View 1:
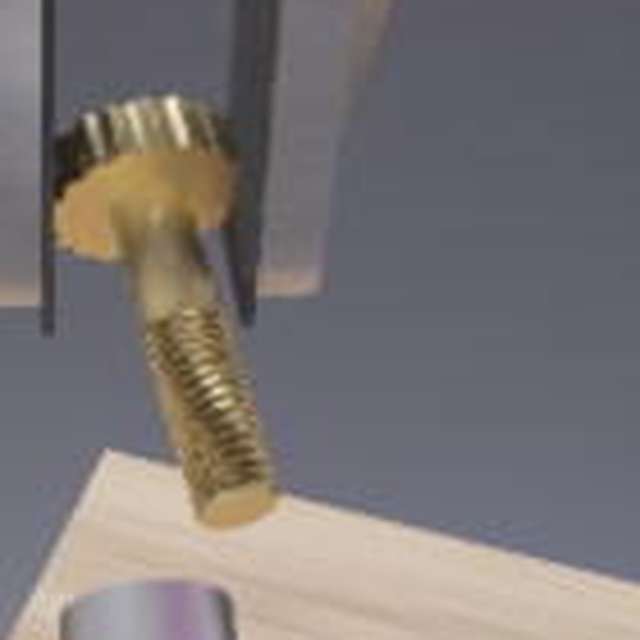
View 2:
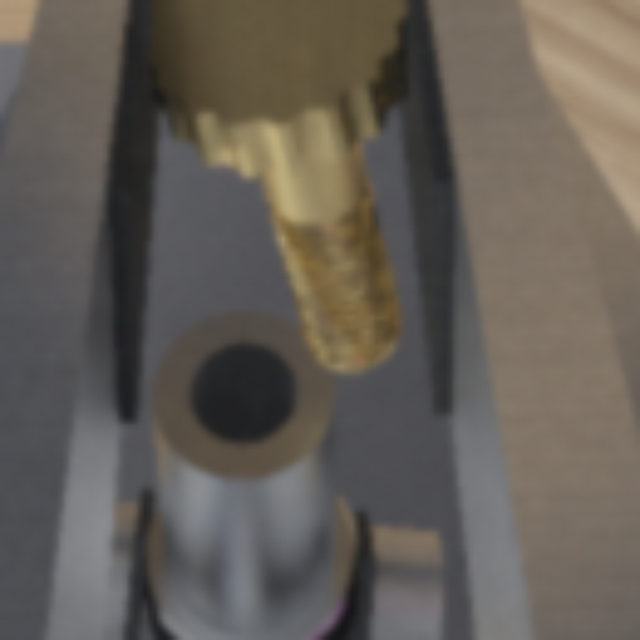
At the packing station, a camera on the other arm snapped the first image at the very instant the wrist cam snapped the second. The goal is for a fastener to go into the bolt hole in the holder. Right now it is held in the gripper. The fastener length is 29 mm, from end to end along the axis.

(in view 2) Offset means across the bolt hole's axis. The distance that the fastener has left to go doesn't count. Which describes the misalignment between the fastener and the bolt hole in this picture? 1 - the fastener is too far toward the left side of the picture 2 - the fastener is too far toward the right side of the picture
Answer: 2
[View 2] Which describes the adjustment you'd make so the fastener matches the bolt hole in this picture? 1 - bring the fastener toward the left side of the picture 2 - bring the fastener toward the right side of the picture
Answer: 1
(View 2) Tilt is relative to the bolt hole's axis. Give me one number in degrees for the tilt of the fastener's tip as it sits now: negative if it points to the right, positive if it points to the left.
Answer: -9°
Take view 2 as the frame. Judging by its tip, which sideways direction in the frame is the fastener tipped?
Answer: Right
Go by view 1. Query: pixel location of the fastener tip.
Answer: [239, 511]
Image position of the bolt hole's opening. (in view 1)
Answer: [146, 612]
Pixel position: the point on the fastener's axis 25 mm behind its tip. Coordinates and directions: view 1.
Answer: [146, 200]
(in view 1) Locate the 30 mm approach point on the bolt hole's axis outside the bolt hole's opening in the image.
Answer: [108, 218]
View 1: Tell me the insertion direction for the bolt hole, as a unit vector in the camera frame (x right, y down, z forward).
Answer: [0.10, 0.87, -0.48]
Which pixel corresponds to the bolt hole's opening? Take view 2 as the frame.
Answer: [243, 392]
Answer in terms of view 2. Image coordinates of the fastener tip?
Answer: [354, 328]
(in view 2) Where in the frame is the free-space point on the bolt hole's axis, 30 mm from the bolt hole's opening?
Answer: [232, 76]
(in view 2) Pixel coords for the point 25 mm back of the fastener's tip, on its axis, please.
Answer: [284, 58]
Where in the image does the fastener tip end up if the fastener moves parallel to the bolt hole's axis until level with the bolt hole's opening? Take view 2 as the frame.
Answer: [353, 392]
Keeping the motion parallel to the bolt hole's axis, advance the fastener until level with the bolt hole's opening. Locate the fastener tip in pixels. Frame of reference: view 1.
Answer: [250, 605]
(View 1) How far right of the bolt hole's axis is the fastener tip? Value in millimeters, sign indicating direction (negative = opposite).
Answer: 6.7
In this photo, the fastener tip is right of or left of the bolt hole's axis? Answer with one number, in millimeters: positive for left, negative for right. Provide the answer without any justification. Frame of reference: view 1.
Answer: -6.7
